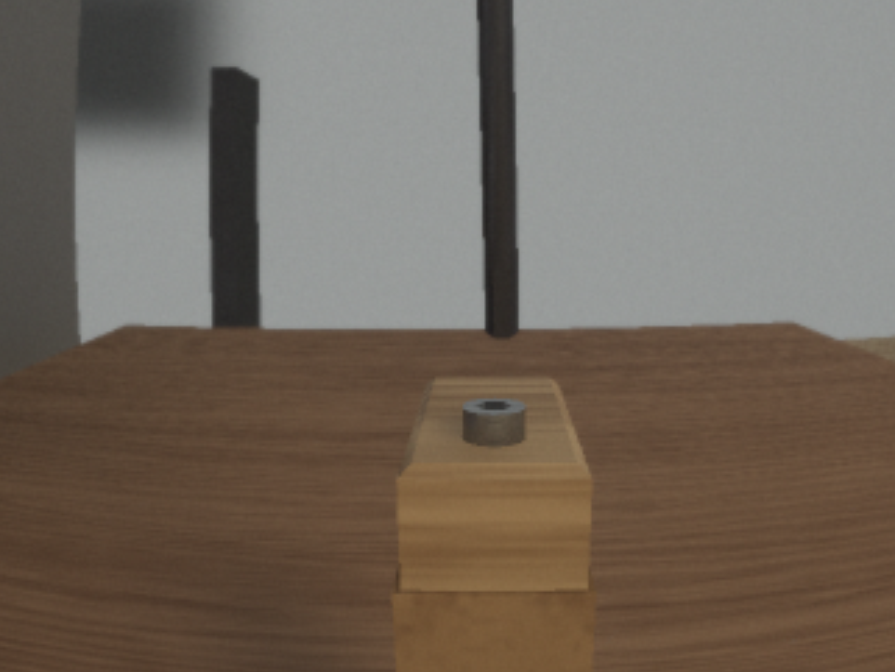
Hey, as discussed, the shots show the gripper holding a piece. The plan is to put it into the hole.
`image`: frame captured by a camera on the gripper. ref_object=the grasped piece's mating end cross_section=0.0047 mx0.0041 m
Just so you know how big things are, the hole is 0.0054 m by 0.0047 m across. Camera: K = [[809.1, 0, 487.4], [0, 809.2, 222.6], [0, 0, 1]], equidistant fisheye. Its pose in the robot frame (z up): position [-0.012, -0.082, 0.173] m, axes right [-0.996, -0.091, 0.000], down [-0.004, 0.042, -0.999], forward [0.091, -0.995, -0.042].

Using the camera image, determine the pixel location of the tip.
[502, 333]
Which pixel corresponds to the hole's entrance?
[494, 406]
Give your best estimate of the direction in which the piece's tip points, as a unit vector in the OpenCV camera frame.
[0.02, 0.97, 0.22]
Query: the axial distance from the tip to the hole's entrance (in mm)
11.1 mm
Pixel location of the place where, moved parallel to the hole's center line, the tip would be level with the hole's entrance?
[502, 410]
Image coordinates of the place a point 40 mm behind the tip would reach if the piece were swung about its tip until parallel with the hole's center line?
[502, 46]
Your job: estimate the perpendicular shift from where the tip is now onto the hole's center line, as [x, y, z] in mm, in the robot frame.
[1.3, -2.2, 0.0]
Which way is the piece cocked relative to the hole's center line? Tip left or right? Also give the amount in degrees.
Right, 1°
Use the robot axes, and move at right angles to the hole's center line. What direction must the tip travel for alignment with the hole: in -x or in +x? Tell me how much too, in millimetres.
+x, 1.3 mm
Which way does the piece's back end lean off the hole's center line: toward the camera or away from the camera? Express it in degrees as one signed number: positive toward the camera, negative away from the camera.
11
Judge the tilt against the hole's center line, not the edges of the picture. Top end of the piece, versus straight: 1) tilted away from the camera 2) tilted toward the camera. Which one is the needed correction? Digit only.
1
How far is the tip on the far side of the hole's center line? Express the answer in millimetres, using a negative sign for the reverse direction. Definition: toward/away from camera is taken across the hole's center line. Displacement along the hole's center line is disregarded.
-2.3
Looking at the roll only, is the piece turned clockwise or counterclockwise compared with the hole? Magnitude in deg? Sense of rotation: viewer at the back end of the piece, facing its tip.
Can't tell exactly from this view: probably between 13° clockwise and 26° counterclockwise. A closer look or another angle would help.
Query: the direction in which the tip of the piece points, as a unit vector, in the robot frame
[-0.01, -0.18, -0.98]
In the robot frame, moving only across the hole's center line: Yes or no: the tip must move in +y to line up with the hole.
No
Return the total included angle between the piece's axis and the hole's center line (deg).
11°
